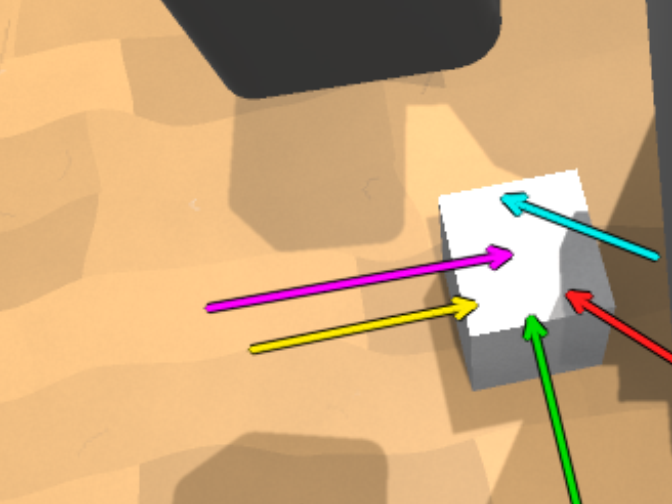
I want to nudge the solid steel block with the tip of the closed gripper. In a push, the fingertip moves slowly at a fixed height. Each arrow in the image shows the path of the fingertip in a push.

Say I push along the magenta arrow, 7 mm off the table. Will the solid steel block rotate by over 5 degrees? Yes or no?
Yes
